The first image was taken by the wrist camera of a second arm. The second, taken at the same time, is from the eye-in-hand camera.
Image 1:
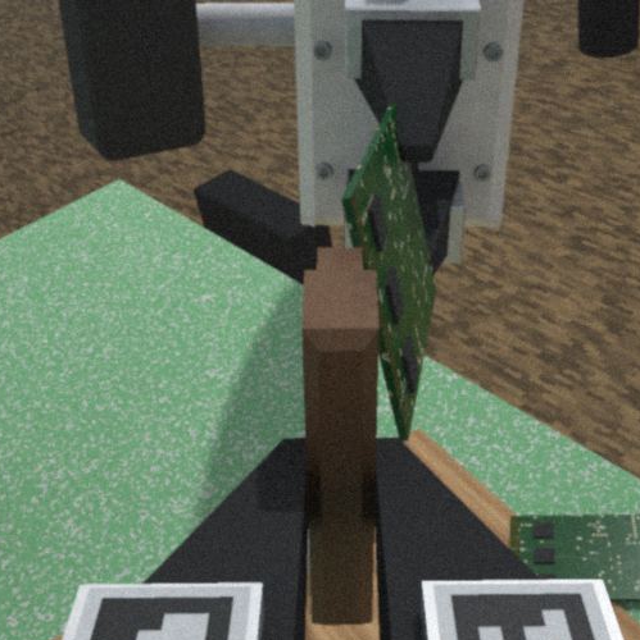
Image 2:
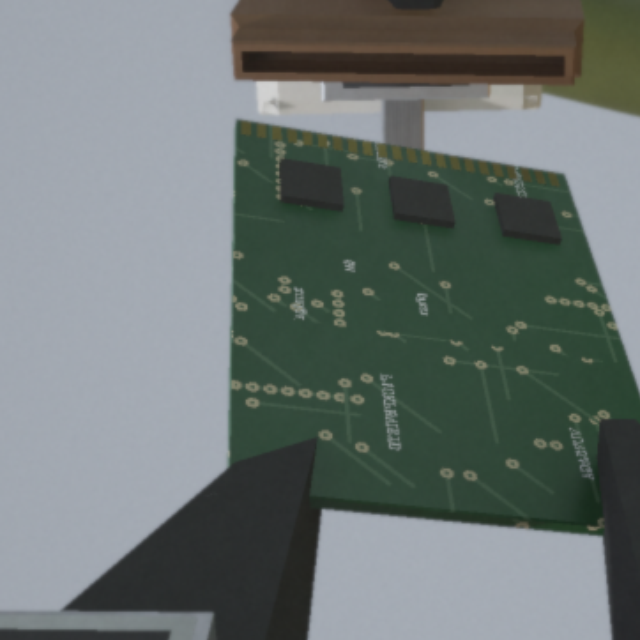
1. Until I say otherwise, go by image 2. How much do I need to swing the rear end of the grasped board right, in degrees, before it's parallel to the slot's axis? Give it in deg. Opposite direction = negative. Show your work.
Tip at [404, 151]
50 mm back along its center line: [445, 394]
If it were straight, that would be at [373, 330]
The difference has a component of 83.7 px right
At about 9.65 px/mm, that's 83.7 / 9.65 = 8.7 mm
Its rear end leans asin(8.7 / 50) = 10° that way, so its tip points left
So: -10
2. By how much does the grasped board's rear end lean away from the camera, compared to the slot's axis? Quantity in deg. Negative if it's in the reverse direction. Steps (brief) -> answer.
Tip at [404, 151]
50 mm back along its center line: [445, 394]
If it were straight, that would be at [373, 330]
The difference has a component of 55.6 px farther from the camera
At about 8.35 px/mm, that's 55.6 / 8.35 = 6.7 mm
Its rear end leans asin(6.7 / 50) = 8° that way, so its tip points closer to the camera
So: 8
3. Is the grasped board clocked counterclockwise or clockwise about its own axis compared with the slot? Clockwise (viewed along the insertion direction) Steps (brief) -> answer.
Across its tip, its midline runs from [238, 123] to [560, 177]
Matched to the slot, that would run from [236, 159] to [567, 143]
So it's rolled about 14° clockwise
So: Clockwise
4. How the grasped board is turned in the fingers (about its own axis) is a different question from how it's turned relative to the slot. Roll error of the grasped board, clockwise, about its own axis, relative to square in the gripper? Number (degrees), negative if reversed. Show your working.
Across its tip, its midline runs from [238, 123] to [560, 177]
Square in the fingers, that would run from [236, 160] to [567, 142]
So it's rolled about 14° clockwise
So: 14
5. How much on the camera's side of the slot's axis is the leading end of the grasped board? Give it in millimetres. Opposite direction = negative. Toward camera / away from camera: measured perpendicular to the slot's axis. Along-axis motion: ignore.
-5.8
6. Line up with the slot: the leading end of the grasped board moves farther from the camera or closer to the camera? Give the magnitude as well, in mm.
5.8 mm closer
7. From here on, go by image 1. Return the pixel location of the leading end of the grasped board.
[376, 327]
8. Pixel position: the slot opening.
[340, 391]
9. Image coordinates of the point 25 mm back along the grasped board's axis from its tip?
[393, 271]
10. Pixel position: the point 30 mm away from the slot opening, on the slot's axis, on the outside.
[339, 286]
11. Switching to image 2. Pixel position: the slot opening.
[403, 63]
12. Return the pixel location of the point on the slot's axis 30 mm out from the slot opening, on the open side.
[388, 137]
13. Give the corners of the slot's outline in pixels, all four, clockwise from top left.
[241, 50], [566, 55], [565, 76], [242, 72]
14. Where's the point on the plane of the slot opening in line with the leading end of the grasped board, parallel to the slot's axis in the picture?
[411, 104]
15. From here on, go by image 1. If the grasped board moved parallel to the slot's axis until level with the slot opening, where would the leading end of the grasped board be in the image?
[380, 397]
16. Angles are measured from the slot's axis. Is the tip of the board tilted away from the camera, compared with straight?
No
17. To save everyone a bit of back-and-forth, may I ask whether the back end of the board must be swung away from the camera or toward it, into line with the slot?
Toward
